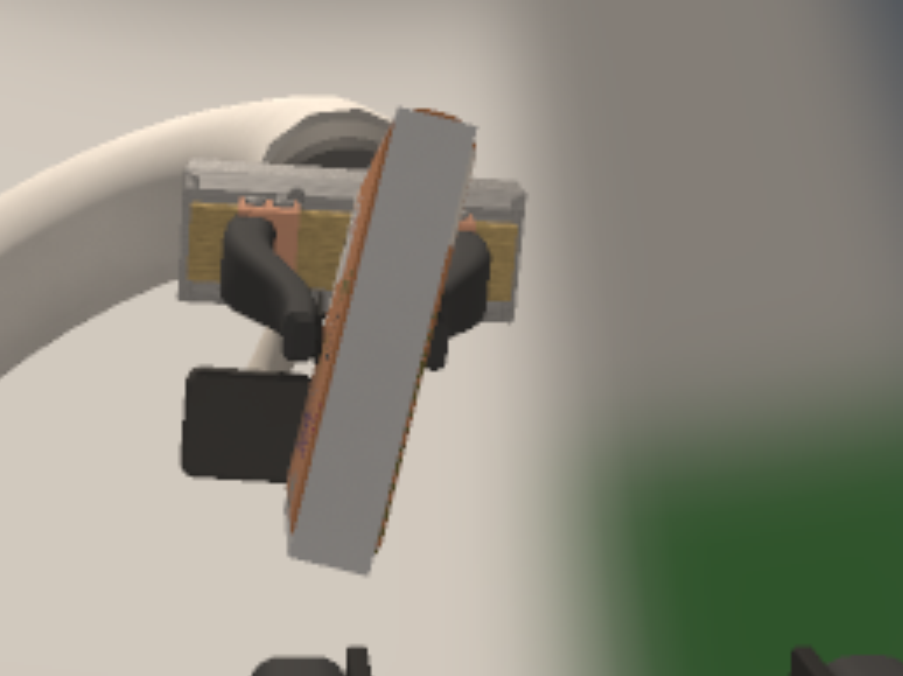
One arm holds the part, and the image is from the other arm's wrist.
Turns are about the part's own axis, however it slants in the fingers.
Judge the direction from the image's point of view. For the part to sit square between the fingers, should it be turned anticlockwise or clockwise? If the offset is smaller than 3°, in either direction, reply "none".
Anticlockwise
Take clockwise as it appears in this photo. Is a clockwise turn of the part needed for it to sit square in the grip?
No
